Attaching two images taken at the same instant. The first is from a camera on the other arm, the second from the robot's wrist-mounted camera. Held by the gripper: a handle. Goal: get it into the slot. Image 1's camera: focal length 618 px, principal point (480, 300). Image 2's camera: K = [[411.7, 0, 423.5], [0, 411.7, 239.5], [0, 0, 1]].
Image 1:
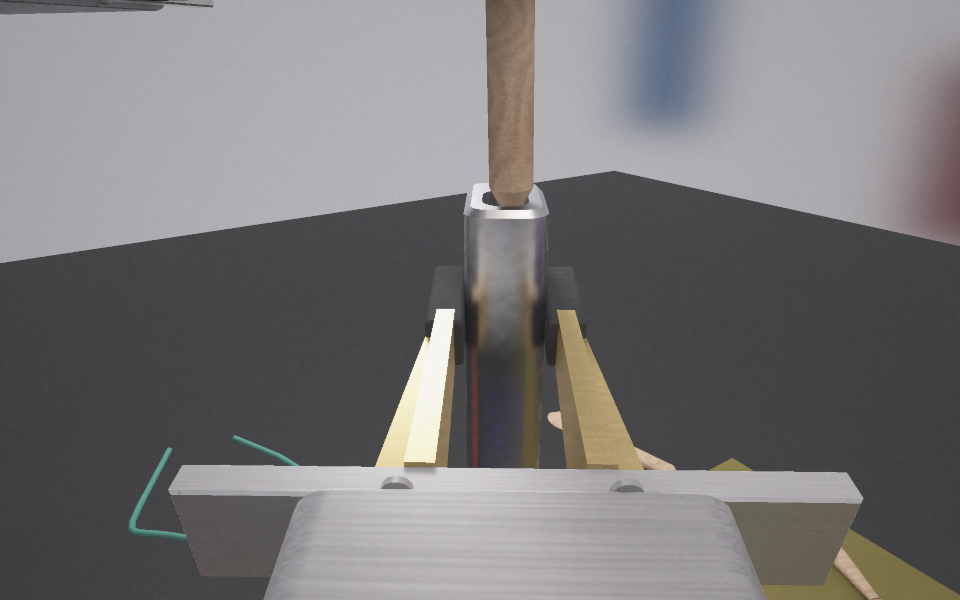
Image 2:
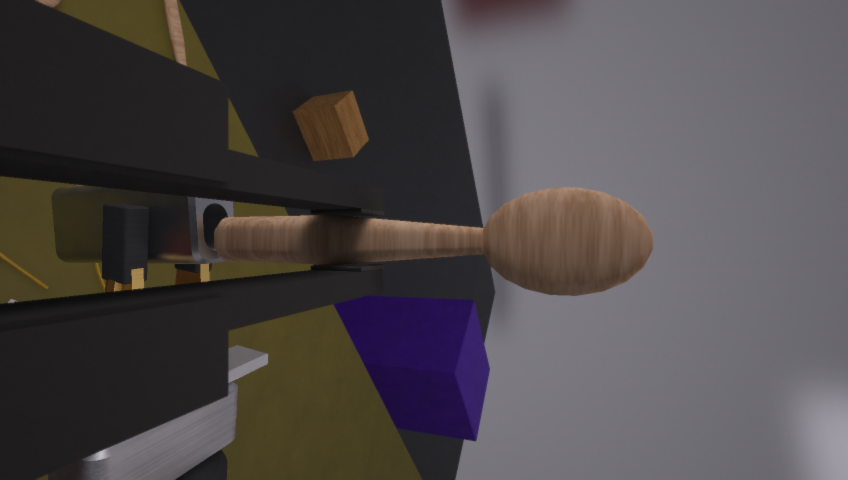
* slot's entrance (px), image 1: (505, 197)
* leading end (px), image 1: (511, 201)
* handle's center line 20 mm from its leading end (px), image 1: (511, 111)
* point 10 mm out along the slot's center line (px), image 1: (505, 155)
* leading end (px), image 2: (220, 239)
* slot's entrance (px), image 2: (216, 226)
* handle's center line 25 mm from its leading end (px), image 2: (275, 239)
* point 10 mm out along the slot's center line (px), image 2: (237, 226)
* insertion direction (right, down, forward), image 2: [-0.93, 0.01, 0.36]
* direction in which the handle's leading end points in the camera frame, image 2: [-0.93, -0.01, 0.38]
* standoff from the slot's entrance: 0 mm
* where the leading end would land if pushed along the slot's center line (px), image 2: (220, 239)
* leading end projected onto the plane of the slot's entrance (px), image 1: (511, 202)

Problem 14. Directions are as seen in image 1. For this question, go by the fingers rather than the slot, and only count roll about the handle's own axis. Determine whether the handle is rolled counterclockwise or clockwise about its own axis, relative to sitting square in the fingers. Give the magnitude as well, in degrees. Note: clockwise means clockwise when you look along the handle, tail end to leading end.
1.0° counterclockwise

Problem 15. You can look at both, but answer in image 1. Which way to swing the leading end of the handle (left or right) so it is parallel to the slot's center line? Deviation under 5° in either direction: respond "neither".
neither

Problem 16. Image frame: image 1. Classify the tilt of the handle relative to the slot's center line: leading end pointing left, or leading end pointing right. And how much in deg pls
1.2° right

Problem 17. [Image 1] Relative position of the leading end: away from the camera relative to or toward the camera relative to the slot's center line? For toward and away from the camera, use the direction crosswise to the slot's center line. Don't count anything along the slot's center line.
toward

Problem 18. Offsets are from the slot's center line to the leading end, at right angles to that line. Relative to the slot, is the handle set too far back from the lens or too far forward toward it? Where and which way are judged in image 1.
Too far forward toward the lens, 4 mm.

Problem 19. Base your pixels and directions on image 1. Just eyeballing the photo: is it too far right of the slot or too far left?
It's too far right.

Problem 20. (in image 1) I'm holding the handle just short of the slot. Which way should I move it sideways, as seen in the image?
Left.
